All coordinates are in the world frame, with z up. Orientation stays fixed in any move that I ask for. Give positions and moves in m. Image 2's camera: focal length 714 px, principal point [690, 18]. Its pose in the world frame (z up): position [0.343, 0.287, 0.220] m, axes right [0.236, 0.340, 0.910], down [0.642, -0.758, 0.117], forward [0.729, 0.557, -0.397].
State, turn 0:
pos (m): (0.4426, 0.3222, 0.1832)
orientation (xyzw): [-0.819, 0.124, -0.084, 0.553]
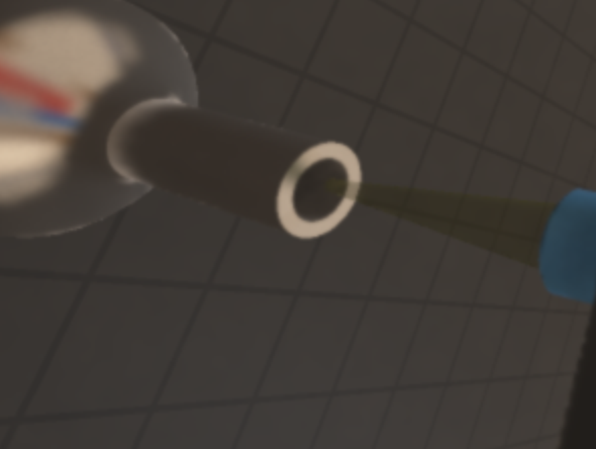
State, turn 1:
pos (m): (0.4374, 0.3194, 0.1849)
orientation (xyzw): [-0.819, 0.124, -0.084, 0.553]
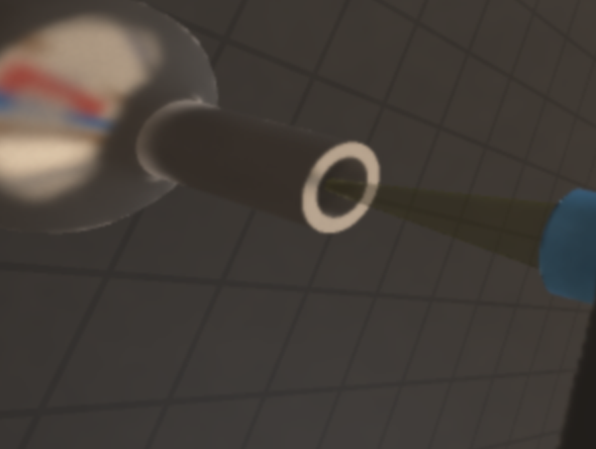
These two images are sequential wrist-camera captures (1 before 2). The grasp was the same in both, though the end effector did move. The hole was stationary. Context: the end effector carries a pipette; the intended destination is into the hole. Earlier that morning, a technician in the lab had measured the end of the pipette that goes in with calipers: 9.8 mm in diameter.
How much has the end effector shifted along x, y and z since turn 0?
(-0.0052, -0.0028, 0.0017)
